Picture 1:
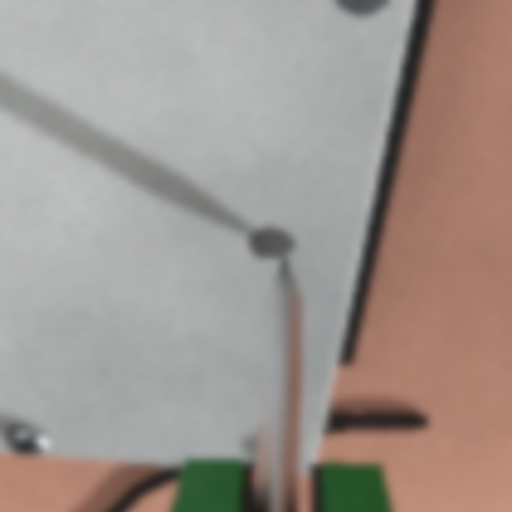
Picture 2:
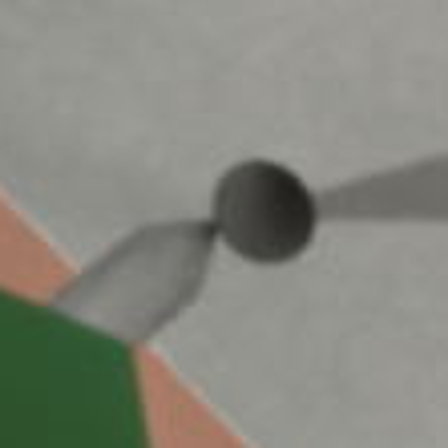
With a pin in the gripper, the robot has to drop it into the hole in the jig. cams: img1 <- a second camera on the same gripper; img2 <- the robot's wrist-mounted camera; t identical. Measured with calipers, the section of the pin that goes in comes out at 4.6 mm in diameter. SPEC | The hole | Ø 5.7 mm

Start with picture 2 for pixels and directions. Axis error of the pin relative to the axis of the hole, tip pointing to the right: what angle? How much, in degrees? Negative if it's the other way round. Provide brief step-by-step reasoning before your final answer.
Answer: Tip at [213, 224]
10 mm back along its center line: [137, 286]
If it were straight, that would be at [139, 289]
The difference has a component of 2.3 px to the left
At about 19.45 px/mm, that's 2.3 / 19.45 = 0.1 mm
Its rear end leans asin(0.1 / 10) = 1° that way, so its tip points to the right
=> 1
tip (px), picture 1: [285, 259]
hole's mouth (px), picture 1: [270, 243]
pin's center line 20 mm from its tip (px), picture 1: [281, 396]
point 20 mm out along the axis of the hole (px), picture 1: [266, 378]
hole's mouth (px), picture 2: [263, 212]
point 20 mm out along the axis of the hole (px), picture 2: [111, 350]
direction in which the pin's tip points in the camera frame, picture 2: [0.48, -0.33, 0.82]
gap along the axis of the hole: 1.1 mm
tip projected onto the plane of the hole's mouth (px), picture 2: [221, 217]
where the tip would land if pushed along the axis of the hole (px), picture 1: [285, 252]
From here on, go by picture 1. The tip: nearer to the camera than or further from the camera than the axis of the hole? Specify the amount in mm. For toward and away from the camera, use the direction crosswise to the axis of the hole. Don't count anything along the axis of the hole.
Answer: further, 1.5 mm
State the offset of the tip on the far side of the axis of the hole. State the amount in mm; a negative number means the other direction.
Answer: 1.5
